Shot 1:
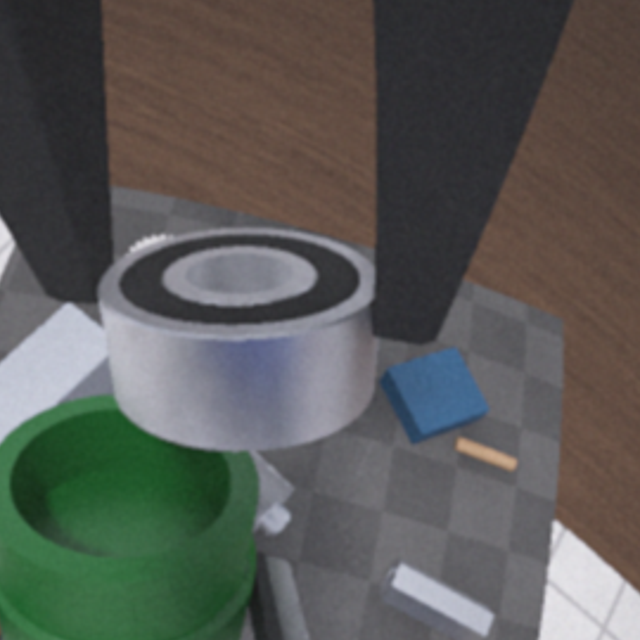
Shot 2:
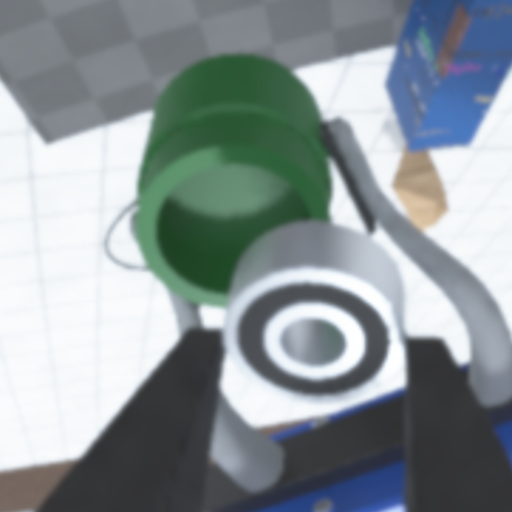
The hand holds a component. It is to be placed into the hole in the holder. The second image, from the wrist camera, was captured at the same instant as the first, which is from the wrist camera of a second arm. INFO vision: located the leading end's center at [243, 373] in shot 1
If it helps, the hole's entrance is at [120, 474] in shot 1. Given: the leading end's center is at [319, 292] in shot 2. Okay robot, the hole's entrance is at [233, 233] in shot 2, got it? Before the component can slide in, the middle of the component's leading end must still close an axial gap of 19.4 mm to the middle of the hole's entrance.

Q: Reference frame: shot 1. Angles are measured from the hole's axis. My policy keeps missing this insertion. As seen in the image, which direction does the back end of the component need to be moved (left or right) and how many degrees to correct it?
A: Right, 8 degrees
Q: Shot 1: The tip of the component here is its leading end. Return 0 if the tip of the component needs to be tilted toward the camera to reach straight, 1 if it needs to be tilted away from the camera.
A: 1
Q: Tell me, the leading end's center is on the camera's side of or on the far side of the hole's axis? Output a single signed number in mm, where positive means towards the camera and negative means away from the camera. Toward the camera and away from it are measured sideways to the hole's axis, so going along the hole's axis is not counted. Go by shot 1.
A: 4
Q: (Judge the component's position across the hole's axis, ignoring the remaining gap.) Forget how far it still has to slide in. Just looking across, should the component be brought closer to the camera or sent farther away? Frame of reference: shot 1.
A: farther away
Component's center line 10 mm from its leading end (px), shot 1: [240, 289]
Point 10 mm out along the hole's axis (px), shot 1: [120, 412]
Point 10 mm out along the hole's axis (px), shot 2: [233, 266]
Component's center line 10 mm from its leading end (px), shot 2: [314, 334]
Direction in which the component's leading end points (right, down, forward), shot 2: [0.02, -0.67, 0.74]
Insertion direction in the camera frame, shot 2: [-0.13, -0.67, 0.73]
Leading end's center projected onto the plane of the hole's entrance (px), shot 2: [311, 225]
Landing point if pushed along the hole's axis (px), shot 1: [225, 503]
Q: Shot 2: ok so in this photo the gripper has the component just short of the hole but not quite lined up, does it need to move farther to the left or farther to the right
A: farther to the left
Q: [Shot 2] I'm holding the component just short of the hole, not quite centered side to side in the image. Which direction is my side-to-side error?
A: Rightward.
